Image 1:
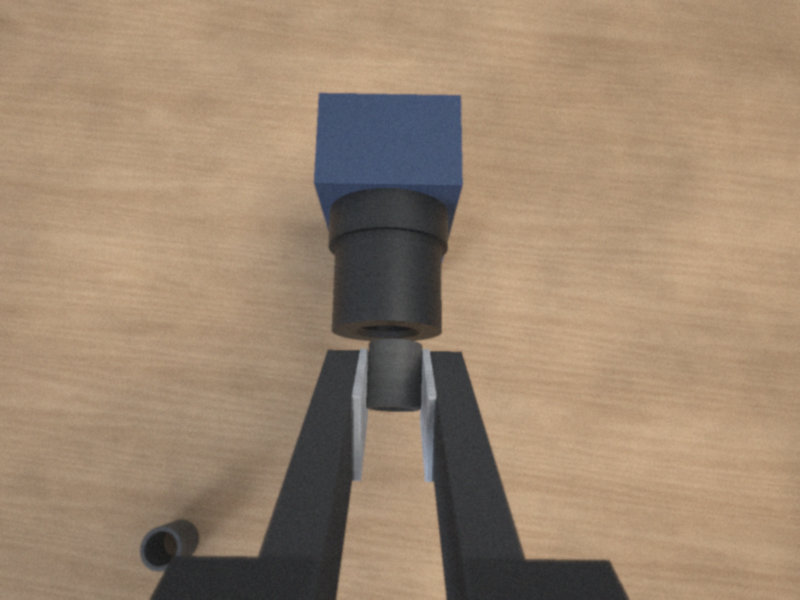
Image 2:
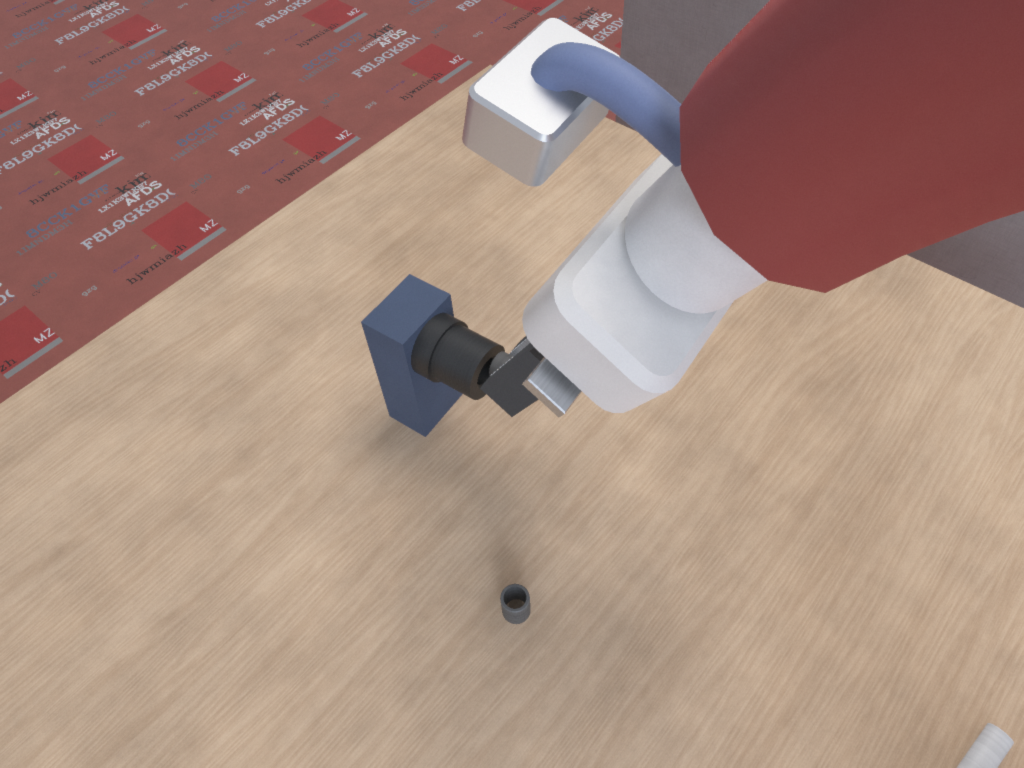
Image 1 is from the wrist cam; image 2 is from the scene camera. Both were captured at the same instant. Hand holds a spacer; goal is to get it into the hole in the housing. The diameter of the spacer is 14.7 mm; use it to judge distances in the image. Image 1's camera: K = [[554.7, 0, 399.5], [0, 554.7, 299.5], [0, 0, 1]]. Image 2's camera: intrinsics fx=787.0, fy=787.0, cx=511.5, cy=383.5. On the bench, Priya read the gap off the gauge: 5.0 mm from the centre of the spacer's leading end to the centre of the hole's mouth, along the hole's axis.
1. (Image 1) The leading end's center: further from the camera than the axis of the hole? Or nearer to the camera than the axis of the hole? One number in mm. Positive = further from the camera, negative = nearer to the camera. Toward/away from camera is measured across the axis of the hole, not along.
-7.8

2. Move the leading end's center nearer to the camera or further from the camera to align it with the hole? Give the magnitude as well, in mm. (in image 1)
further, 7.8 mm

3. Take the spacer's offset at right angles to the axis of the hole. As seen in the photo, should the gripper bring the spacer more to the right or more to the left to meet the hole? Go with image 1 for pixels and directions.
It should bring it more to the left.

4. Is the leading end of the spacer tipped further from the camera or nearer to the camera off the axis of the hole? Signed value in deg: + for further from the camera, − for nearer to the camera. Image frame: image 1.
2
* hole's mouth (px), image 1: (386, 332)
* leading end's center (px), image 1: (395, 345)
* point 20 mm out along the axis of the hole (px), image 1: (385, 402)
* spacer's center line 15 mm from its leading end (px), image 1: (393, 400)
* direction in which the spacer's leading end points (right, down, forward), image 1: [0.03, -0.96, 0.29]
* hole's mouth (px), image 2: (487, 372)
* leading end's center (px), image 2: (497, 364)
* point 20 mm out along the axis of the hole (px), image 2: (520, 389)
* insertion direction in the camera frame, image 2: [-0.83, -0.43, 0.36]
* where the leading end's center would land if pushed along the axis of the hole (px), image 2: (489, 360)
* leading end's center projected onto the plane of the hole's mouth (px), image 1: (395, 326)
